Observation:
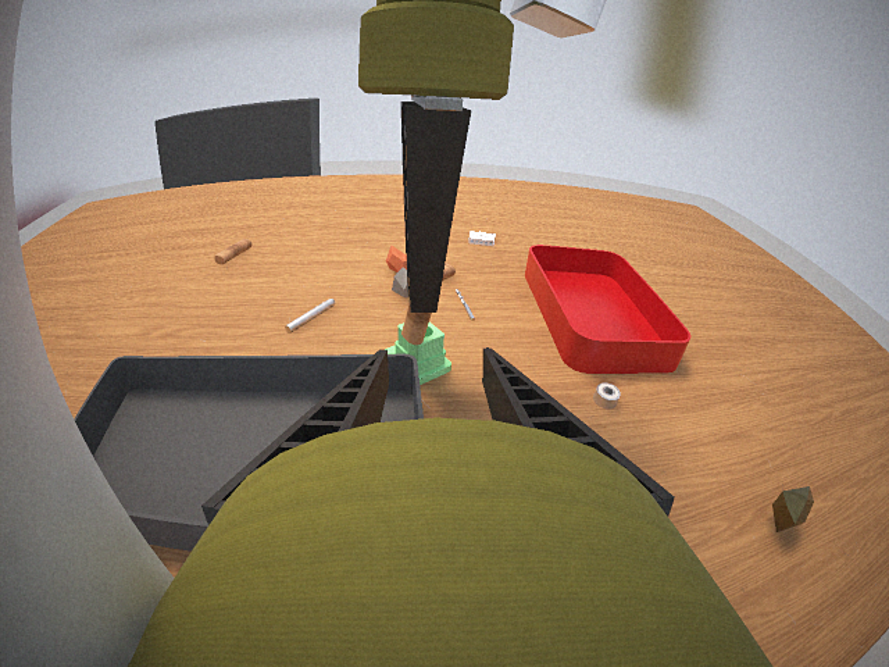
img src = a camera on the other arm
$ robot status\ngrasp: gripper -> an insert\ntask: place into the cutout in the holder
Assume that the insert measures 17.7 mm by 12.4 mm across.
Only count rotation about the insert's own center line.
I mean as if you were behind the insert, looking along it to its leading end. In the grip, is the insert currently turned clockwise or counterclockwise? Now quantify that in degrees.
31° counterclockwise

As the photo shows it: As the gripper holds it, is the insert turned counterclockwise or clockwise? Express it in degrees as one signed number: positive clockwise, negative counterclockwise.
-31

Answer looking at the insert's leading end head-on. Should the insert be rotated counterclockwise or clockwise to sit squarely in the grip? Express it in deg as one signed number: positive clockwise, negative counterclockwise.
-31
